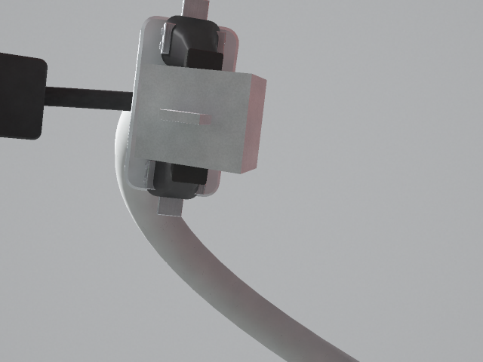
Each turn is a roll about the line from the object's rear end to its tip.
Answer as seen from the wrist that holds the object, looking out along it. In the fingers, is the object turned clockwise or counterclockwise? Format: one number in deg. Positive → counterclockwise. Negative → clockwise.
-2
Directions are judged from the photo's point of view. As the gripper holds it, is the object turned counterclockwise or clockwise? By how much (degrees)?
2 deg counterclockwise
